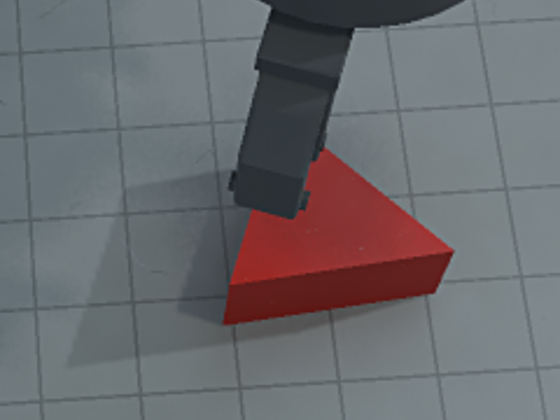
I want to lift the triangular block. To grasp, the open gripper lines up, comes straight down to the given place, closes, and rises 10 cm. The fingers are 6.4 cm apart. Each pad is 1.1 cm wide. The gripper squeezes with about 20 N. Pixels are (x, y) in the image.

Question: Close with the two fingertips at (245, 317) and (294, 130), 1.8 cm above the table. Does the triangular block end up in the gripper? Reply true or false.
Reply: true
